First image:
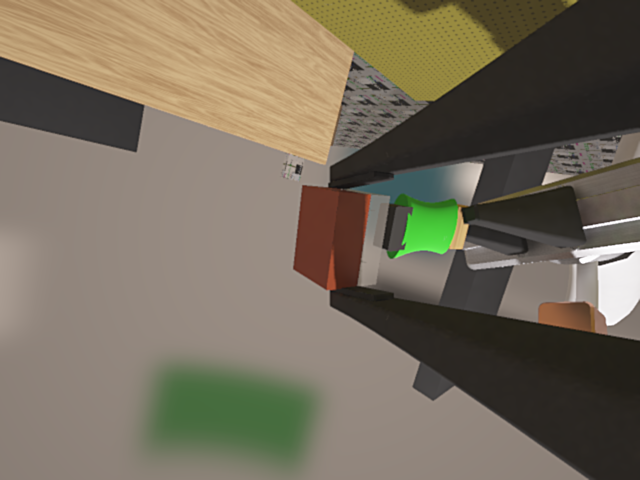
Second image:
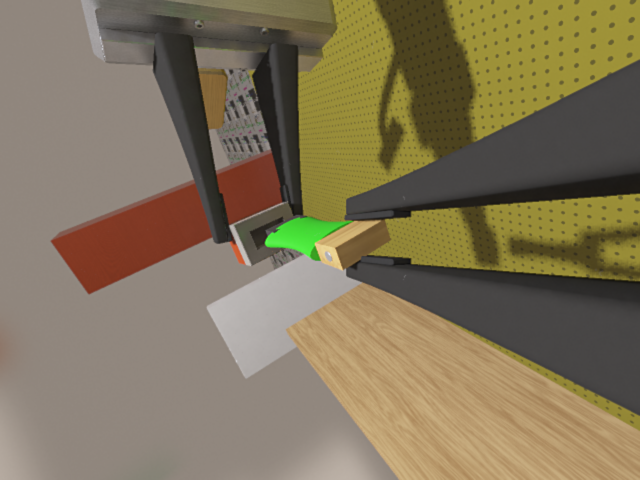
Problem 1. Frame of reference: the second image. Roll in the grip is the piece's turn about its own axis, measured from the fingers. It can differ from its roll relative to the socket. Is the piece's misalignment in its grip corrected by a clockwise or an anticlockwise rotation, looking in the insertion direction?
Clockwise
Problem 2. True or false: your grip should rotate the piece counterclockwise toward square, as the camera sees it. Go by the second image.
False
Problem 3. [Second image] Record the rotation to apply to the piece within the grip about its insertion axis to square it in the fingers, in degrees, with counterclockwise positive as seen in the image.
-26°
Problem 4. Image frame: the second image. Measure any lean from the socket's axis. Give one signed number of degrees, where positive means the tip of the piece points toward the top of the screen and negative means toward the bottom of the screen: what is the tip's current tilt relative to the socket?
6
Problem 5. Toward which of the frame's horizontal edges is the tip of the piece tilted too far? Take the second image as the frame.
Toward the top edge
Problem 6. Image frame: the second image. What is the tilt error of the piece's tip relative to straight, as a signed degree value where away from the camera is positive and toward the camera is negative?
-2°
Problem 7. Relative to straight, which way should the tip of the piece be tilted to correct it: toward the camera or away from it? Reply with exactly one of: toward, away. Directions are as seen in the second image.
away
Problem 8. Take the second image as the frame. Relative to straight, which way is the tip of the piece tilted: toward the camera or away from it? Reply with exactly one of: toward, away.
toward
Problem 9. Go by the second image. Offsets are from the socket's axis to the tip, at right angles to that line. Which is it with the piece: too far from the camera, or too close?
Too far from the camera, 3.0 mm.
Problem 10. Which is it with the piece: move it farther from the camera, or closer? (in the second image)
Move it closer to the camera, 3.0 mm.
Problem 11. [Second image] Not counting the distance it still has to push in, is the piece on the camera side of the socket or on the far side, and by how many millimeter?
On the far side, 3.0 mm.
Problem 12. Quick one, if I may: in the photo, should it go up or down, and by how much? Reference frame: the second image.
Down, 1.1 mm
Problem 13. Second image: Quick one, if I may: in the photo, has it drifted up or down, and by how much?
Up, 1.1 mm
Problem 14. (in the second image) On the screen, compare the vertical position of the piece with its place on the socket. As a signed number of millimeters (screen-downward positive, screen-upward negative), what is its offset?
-1.1 mm
